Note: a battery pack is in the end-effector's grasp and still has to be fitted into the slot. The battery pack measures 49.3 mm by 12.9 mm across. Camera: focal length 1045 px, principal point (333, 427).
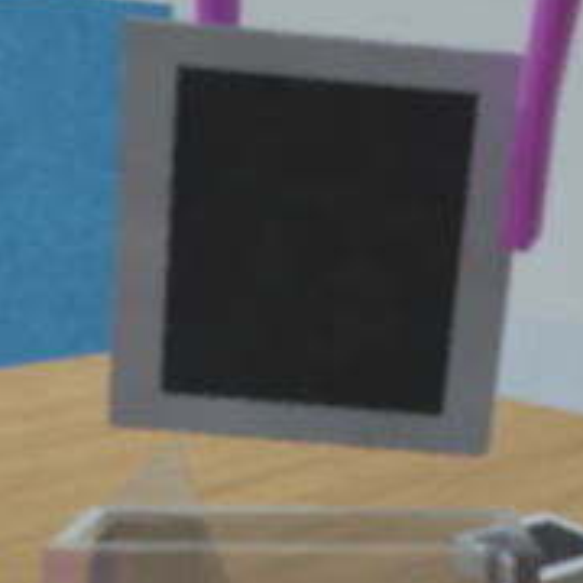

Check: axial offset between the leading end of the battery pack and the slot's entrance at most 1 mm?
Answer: no
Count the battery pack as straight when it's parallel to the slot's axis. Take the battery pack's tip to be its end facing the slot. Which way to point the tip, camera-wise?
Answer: Toward the camera.
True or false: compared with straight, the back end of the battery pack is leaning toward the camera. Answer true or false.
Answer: true
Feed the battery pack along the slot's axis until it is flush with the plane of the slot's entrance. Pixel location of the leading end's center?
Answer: (300, 509)
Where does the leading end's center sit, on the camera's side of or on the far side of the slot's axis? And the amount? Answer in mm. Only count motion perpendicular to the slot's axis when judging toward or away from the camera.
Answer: 9.7 mm to the far side
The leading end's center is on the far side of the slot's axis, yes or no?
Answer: yes
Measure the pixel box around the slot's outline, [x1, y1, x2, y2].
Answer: [85, 512, 500, 542]
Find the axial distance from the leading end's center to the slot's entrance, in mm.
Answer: 10.8
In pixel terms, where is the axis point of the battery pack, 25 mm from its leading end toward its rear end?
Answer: (315, 245)
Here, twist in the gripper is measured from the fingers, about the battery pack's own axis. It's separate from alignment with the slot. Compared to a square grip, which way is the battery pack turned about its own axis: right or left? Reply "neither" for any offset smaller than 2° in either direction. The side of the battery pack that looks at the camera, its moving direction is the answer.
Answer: right
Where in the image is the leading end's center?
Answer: (299, 431)
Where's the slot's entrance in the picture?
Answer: (295, 526)
